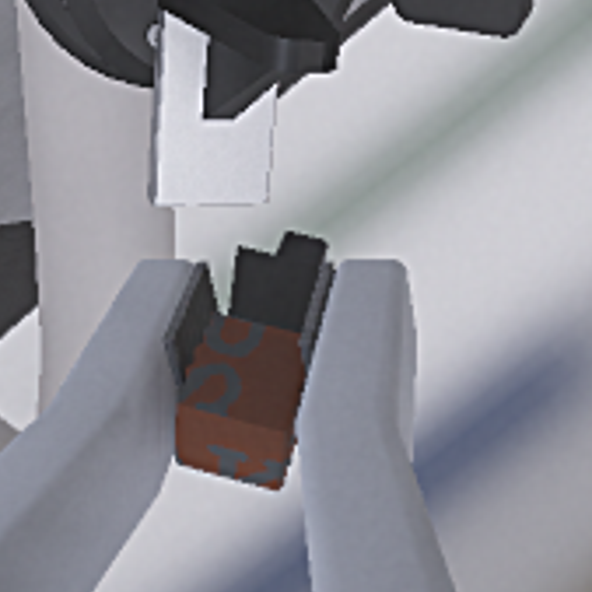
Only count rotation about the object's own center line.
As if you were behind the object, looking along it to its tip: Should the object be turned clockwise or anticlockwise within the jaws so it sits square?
anticlockwise

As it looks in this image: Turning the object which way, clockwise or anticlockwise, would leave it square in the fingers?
anticlockwise
